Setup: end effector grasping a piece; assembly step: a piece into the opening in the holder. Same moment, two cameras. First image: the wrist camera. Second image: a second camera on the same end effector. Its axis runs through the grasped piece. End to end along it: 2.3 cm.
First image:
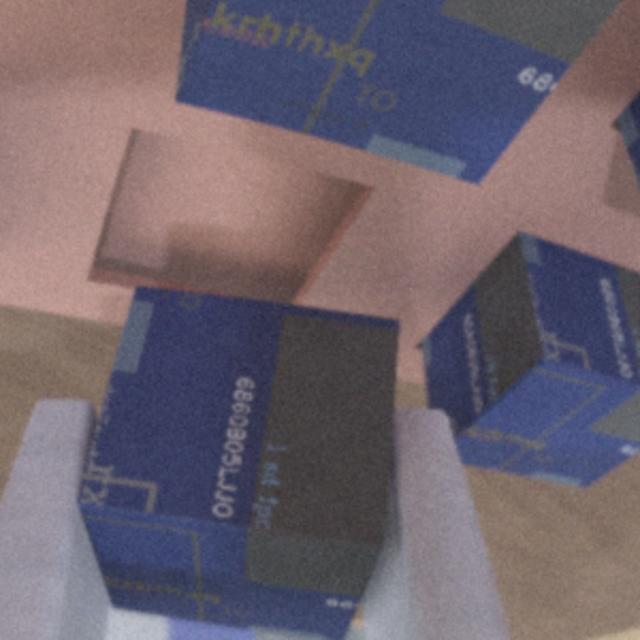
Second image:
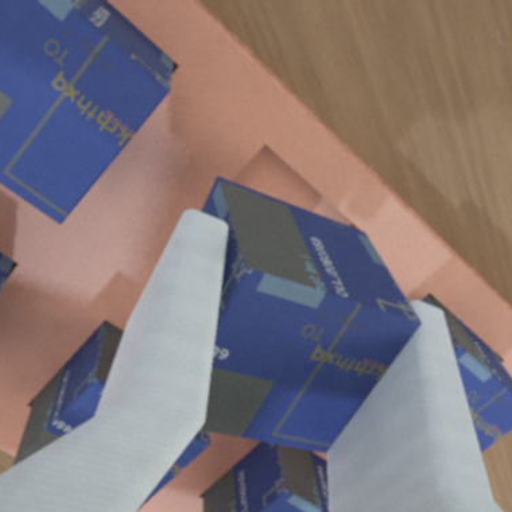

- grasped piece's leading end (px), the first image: (262, 374)
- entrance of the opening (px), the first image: (220, 234)
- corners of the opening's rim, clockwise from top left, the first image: (131, 127), (375, 187), (289, 320), (86, 280)
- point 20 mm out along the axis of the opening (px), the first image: (214, 388)
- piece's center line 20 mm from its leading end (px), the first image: (232, 553)
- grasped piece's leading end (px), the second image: (257, 272)
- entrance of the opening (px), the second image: (269, 245)
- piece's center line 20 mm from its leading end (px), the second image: (286, 358)
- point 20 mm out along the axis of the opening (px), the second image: (282, 302)
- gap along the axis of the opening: 17.0 mm
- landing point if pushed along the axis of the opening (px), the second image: (248, 226)
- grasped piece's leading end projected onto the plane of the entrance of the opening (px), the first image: (263, 246)

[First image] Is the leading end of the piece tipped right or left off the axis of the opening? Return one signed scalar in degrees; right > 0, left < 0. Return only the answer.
7

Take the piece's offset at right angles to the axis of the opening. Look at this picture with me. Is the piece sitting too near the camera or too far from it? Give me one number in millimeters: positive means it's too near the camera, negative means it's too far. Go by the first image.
-1.9 mm

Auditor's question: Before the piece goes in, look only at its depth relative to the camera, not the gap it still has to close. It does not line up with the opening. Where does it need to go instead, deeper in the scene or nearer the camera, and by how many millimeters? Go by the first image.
Nearer the camera, 1.9 mm

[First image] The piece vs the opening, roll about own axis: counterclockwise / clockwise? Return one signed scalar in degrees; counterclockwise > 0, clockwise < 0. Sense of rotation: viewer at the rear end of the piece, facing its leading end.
17

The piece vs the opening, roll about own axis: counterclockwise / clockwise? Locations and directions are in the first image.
counterclockwise

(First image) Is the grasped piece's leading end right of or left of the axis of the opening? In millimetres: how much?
right, 4.8 mm

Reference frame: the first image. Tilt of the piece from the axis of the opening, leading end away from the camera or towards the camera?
away

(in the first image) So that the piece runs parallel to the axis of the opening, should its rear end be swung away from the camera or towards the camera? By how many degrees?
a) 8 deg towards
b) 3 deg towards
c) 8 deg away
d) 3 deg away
d

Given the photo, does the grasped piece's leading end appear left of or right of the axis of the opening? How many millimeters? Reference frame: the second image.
left, 2.7 mm

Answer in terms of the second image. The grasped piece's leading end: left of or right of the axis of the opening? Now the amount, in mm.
left, 2.7 mm

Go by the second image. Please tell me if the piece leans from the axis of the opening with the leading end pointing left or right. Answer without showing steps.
left

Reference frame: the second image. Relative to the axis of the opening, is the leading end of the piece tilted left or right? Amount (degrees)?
left, 4 deg

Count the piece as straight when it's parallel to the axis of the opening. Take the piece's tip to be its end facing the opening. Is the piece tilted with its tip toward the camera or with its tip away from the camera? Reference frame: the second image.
It's tilted 7° with its tip toward the camera.
